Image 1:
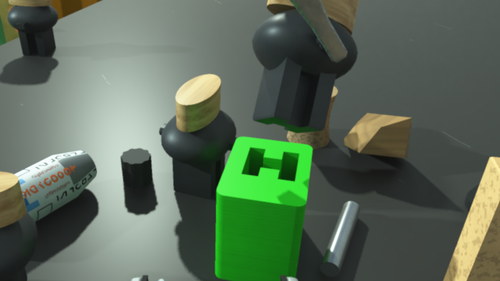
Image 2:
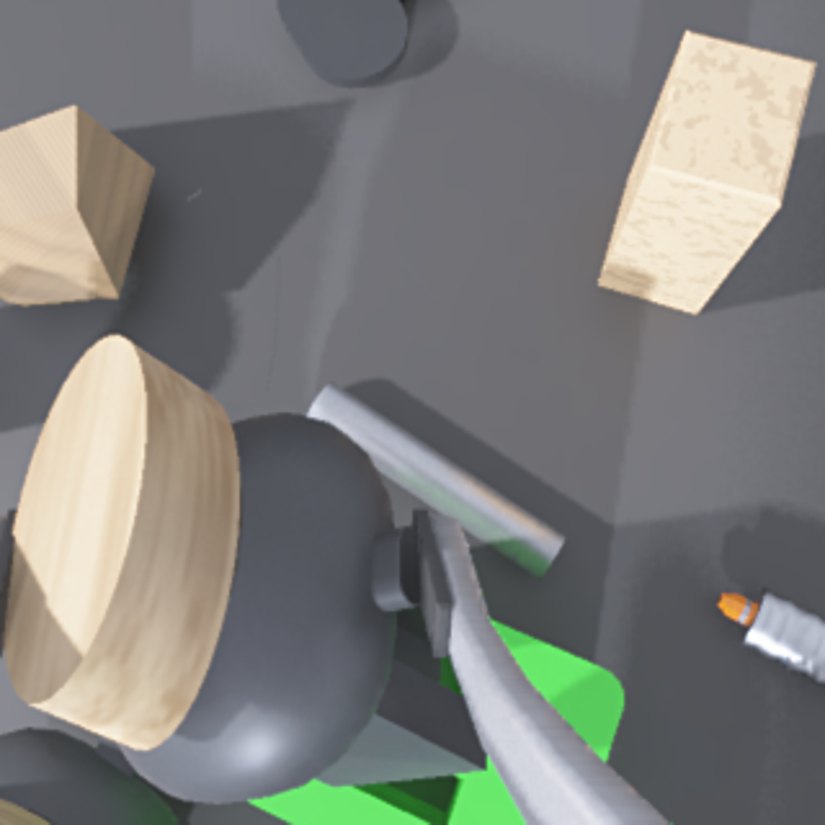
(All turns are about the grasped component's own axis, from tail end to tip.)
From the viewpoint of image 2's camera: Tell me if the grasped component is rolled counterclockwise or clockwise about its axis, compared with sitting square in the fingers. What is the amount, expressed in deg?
8° clockwise
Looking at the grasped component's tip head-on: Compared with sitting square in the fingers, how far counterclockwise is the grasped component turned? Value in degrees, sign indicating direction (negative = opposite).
8
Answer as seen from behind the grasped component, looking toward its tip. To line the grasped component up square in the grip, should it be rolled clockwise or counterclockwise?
Counterclockwise
